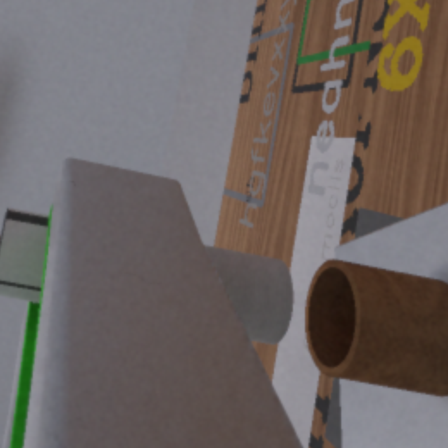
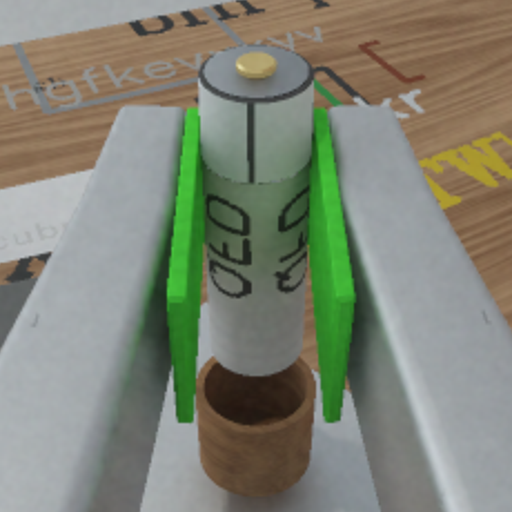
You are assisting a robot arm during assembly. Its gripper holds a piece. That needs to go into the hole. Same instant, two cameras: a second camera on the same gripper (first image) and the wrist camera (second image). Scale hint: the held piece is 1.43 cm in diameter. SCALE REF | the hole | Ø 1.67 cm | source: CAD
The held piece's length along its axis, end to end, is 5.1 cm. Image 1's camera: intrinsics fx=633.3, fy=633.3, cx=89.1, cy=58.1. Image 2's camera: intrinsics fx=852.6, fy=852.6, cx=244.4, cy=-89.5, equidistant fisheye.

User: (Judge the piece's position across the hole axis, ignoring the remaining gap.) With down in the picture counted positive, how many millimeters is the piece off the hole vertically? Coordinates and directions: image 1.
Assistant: -0.7 mm
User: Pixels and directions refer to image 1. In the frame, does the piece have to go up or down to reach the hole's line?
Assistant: It has to go down in the frame.
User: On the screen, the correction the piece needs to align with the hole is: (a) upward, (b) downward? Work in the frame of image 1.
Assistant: (b) downward
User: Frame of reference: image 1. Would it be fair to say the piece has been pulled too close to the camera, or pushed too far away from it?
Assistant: pushed
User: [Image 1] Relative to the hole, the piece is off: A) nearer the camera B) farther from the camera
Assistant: B
